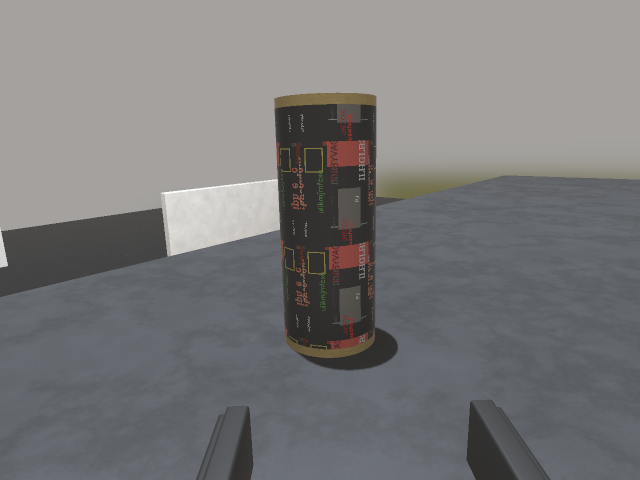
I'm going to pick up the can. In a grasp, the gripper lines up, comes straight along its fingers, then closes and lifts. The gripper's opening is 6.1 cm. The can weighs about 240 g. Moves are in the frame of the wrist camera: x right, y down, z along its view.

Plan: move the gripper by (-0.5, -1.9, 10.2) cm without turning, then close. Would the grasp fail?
Yes.
